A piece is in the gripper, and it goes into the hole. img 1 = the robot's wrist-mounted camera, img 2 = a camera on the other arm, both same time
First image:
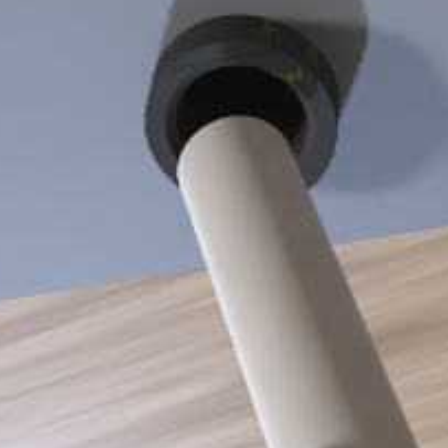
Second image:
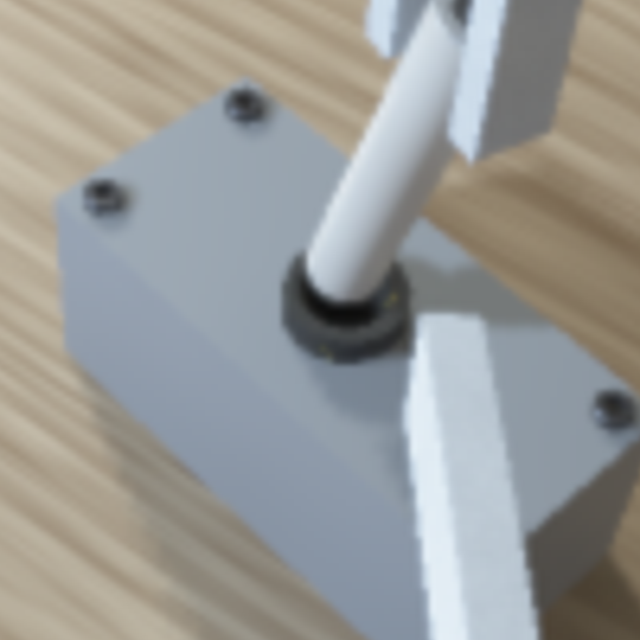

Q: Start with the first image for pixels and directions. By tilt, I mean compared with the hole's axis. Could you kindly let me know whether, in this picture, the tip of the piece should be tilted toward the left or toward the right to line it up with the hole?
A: The tip should be tilted toward the right.
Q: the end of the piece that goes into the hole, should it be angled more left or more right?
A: right
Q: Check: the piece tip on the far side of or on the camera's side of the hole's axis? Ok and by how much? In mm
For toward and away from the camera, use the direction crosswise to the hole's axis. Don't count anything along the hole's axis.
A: Far side, 0.8 mm
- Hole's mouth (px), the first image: (241, 128)
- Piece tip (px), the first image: (235, 167)
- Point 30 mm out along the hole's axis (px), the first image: (213, 299)
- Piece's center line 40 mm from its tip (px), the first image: (327, 409)
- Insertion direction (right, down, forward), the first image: [0.00, -0.62, 0.78]
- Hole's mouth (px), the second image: (347, 289)
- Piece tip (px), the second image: (345, 265)
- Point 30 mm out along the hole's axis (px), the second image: (364, 155)
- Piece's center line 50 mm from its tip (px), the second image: (434, 98)
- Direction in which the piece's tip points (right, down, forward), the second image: [-0.15, 0.40, 0.90]
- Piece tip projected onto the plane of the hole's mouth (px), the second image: (342, 291)
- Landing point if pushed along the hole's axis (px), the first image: (240, 136)
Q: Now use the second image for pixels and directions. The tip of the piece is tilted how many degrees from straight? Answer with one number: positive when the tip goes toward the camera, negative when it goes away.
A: -13°
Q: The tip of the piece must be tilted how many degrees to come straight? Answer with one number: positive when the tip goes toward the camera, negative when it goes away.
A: +13°
